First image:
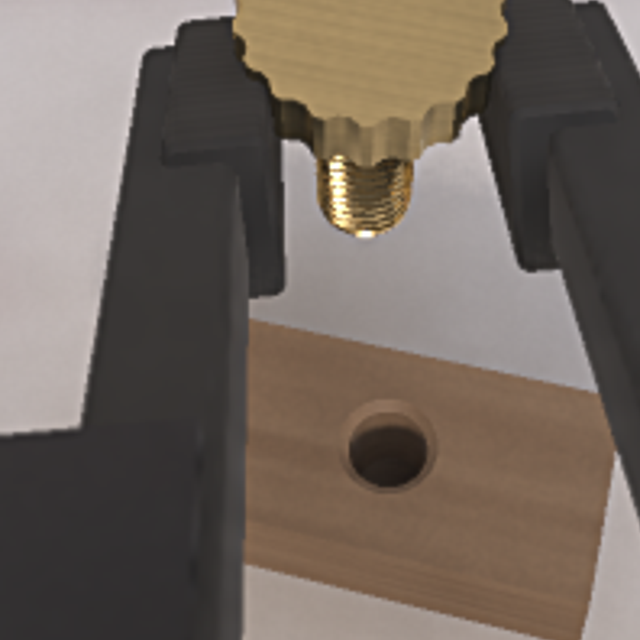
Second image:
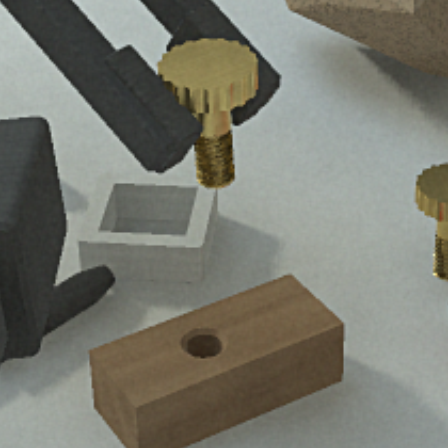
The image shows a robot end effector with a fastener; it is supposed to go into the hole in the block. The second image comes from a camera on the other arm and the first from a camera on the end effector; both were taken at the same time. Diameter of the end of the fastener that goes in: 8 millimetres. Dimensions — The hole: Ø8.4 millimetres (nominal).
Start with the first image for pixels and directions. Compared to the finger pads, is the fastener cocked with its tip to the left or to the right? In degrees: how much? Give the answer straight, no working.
left, 3 deg
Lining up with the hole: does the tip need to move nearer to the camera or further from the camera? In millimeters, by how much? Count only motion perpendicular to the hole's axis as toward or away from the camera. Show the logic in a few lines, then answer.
The first image: tip at [363, 197], hole at [387, 445]
The second image: tip at [216, 178], hole at [204, 342]
Let g be the gap along the axis, d the offset away from the first image's camera, and s the offset to the right in the first image
s ≈ -0.1 mm
In the first image it looks 20.4 mm out along the axis: 0.35 g + 0.94 d = 20.4
In the second image it looks 32.8 mm out along the axis: 0.77 g - 0.43 d - 0.46 s = 32.8
Solving: g = 45.2 mm, d = 4.9 mm
=> nearer, 4.9 mm
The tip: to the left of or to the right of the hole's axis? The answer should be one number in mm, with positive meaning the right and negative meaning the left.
-0.1
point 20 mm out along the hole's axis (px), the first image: [381, 369]
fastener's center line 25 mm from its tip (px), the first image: [368, 23]
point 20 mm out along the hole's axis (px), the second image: [201, 269]
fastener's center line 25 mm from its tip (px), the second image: [207, 71]
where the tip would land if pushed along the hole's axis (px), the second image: [221, 351]
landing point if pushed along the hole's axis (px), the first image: [382, 402]
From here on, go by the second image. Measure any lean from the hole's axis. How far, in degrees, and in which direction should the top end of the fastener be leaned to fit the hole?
2° to the right
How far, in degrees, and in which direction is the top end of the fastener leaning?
2° to the left
